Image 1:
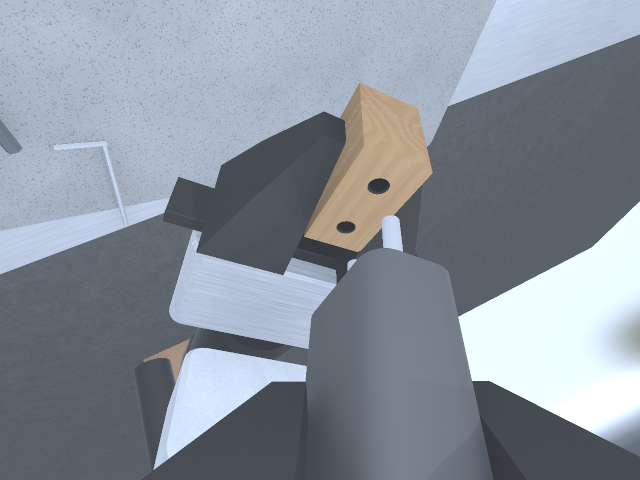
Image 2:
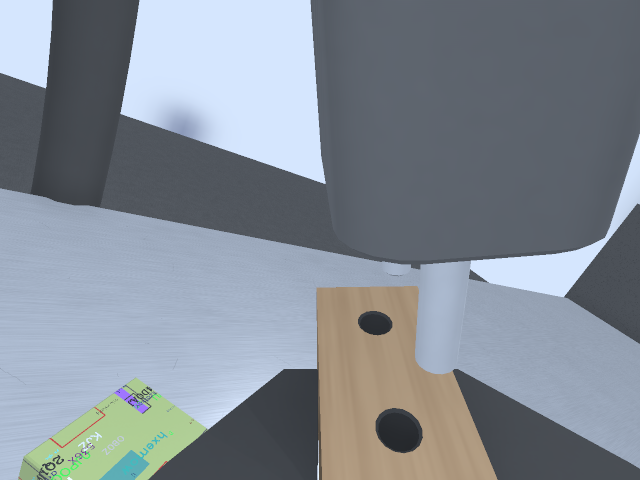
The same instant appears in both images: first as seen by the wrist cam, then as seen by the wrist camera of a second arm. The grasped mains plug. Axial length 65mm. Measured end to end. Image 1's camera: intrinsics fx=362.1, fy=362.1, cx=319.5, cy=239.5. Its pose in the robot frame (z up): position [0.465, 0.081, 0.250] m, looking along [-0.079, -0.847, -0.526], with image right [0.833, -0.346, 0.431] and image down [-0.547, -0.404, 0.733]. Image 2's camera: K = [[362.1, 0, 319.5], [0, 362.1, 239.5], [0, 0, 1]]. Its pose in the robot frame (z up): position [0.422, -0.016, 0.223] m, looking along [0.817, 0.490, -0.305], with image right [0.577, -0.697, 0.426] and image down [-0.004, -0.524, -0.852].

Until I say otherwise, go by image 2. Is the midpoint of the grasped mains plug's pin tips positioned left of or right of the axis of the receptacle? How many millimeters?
2 mm right

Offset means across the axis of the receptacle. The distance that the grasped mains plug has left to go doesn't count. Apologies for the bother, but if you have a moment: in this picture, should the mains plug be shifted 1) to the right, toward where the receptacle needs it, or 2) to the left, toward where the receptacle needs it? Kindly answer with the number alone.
2

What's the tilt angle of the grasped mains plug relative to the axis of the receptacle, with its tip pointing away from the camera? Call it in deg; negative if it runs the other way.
-2

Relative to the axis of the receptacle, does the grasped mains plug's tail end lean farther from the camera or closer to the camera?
Farther

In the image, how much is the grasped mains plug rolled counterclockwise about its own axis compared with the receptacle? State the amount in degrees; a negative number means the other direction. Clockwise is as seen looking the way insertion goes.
1

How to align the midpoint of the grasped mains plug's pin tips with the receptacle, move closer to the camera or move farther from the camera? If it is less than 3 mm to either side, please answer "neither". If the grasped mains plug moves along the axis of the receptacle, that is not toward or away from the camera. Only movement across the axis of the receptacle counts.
neither

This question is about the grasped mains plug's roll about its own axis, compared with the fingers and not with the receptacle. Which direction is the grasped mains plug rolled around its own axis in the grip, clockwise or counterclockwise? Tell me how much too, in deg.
24° clockwise
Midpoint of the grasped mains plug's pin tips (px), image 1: (371,243)
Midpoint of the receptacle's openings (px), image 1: (361,208)
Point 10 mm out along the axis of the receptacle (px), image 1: (362,236)
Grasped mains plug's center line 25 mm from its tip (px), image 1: (374,327)
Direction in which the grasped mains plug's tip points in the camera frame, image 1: [0.07, -0.74, 0.67]
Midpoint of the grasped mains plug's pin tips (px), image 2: (412,308)
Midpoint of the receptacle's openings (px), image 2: (385,367)
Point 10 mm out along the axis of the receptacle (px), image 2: (392,317)
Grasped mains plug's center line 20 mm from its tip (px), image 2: (420,158)
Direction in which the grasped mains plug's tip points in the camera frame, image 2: [0.07, 0.89, 0.45]
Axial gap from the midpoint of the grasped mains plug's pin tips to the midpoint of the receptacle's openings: 11 mm
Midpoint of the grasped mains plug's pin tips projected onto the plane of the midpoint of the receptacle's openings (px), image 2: (402,366)
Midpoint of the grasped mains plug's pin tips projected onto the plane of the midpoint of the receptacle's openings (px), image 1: (369,210)

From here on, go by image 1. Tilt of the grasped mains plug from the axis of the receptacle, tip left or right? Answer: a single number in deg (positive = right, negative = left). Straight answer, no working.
1
